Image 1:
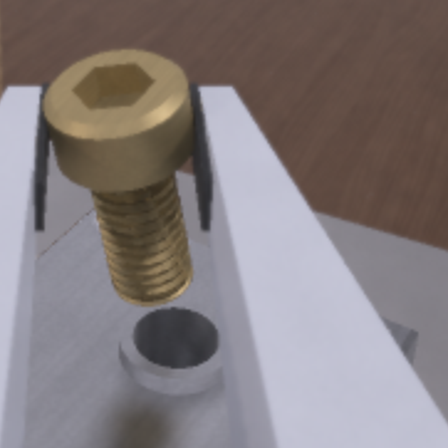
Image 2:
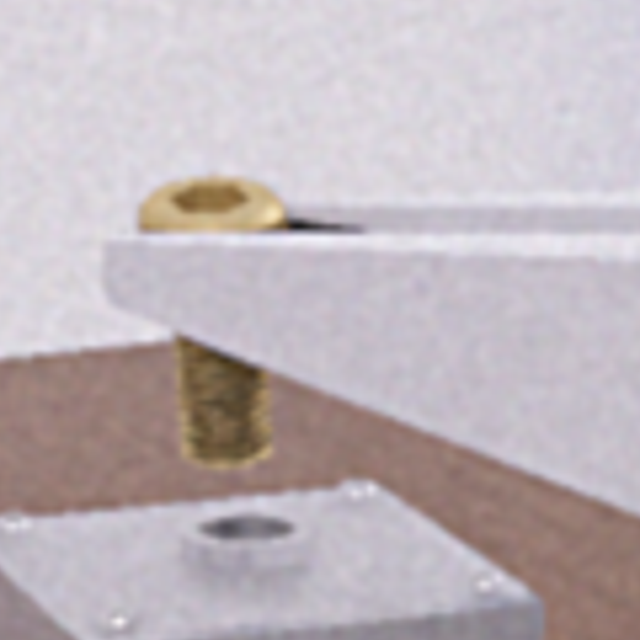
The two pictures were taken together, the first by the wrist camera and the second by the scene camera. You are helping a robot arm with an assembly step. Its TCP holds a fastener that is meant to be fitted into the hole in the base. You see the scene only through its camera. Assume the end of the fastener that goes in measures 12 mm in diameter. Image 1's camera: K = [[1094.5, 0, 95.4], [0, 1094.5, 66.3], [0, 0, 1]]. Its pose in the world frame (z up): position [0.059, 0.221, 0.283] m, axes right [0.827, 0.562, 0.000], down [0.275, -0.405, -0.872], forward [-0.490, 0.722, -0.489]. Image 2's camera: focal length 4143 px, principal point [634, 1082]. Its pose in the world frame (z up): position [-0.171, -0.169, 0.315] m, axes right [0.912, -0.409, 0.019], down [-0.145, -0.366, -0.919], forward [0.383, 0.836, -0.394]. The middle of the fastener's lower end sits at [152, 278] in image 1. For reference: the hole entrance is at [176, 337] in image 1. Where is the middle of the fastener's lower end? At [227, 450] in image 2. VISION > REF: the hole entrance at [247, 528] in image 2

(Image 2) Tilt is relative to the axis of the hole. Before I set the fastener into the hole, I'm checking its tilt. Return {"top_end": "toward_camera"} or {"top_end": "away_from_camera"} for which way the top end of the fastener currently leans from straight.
{"top_end": "toward_camera"}

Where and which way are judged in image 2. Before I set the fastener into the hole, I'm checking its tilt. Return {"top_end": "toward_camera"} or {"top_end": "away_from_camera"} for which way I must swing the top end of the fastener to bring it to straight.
{"top_end": "away_from_camera"}

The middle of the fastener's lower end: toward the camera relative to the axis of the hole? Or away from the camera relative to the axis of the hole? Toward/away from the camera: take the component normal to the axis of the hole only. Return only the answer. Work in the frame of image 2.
Toward

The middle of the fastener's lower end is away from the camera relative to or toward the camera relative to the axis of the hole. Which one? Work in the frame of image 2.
Toward

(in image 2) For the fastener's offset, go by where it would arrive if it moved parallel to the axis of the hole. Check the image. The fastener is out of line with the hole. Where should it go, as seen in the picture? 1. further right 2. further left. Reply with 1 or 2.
1
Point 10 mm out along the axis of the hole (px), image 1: [178, 284]
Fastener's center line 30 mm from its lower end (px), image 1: [118, 111]
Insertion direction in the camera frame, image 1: [0.00, 0.87, 0.49]
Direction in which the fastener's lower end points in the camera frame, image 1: [0.17, 0.82, 0.55]
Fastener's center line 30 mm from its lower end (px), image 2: [212, 230]
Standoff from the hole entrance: 11.1 mm
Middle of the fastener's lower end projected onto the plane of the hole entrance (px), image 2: [229, 534]
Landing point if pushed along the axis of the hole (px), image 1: [150, 336]

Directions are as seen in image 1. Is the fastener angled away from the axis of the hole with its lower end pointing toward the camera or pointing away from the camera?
Away

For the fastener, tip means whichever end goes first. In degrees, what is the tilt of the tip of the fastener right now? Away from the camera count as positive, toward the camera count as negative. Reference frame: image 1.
+5°
